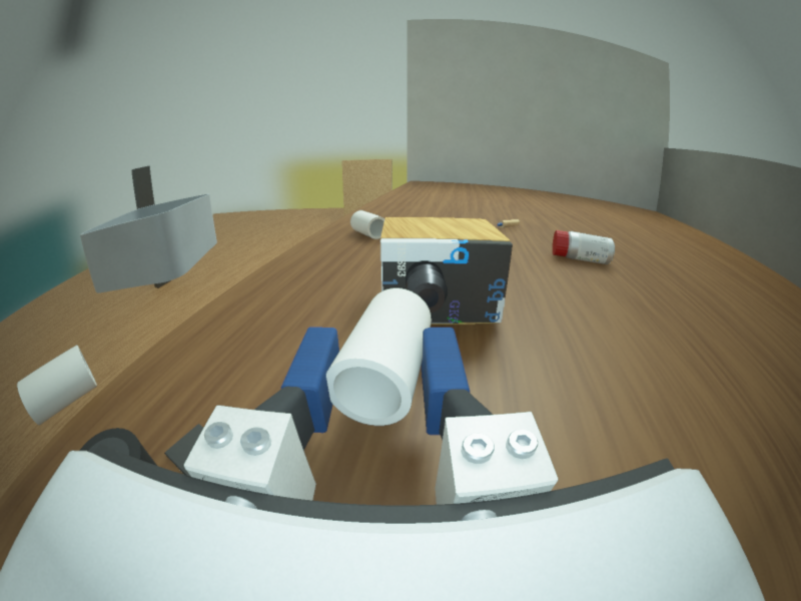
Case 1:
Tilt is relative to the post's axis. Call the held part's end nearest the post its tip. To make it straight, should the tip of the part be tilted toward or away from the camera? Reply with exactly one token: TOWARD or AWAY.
TOWARD
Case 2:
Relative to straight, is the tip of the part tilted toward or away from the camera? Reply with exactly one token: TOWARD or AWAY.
AWAY
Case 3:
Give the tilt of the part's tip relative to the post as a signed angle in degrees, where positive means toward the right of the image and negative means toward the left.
+11°
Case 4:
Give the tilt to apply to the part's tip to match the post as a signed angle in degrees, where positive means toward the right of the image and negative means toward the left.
-11°
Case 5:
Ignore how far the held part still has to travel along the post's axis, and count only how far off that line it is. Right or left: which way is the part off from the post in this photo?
It's off to the left.
